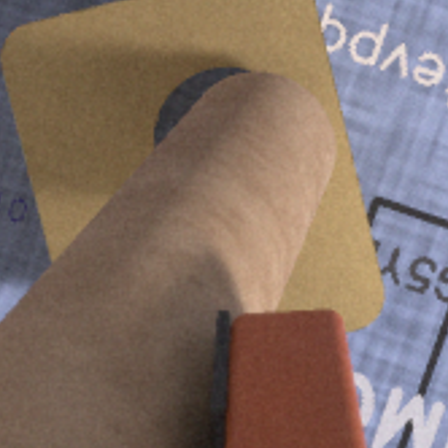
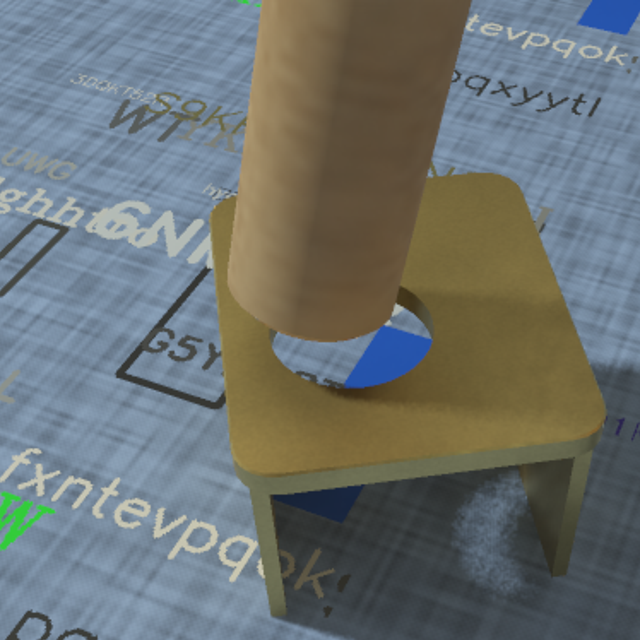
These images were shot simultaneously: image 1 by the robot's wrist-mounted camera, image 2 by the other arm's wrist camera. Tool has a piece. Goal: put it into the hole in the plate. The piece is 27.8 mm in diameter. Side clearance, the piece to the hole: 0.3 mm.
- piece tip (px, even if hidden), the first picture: (262, 141)
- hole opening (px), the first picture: (227, 140)
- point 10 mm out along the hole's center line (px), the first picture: (226, 150)
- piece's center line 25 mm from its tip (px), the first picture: (232, 190)
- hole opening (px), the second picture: (351, 329)
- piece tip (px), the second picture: (310, 298)
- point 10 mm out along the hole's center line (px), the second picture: (349, 283)
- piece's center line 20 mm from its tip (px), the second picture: (330, 190)
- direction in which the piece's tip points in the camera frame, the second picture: [-0.23, 0.71, 0.66]
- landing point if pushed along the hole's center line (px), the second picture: (312, 331)
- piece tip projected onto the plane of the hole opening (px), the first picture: (262, 135)
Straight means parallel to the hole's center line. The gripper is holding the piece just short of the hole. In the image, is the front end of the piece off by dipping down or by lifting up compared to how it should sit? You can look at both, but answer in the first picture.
up
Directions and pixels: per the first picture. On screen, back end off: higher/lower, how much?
Lower, 9°
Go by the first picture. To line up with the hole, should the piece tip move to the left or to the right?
left
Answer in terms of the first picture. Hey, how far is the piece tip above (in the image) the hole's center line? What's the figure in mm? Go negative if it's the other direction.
1.1
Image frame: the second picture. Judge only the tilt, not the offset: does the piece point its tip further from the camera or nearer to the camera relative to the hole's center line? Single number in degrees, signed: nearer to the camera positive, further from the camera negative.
7
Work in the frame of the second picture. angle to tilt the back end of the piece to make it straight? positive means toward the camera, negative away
+7°
